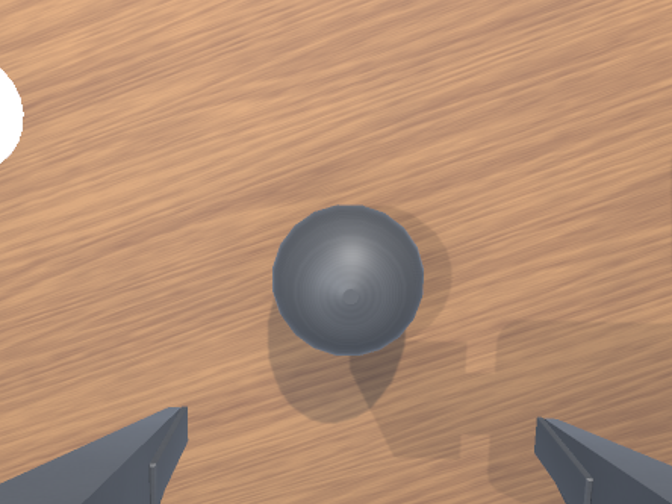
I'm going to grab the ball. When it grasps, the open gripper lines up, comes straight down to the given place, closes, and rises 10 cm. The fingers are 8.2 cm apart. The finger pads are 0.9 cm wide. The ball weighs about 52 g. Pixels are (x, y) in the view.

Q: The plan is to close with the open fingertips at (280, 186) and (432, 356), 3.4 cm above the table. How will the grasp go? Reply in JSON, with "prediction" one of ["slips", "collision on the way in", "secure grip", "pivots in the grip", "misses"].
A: {"prediction": "secure grip"}
